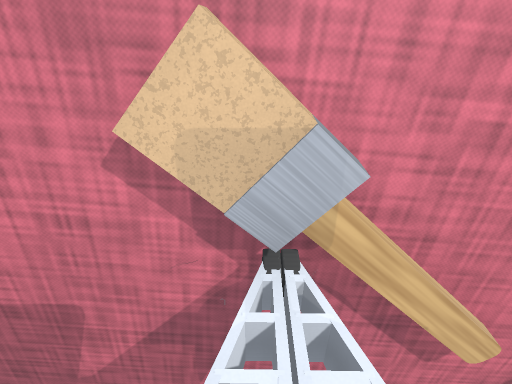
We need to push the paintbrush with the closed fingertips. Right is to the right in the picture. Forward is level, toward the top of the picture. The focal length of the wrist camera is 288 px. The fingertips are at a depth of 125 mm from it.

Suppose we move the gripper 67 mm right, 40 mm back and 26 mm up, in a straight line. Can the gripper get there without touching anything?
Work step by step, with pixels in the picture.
Path of the gripper's tip: [279, 261] to [438, 377]
Height above the table: 5 mm to 31 mm
Nothing is in the way.
Answer: Yes.

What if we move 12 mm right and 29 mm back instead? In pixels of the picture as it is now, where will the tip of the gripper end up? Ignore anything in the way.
[302, 306]

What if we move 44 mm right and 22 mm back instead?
[371, 297]

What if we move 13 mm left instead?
[250, 261]
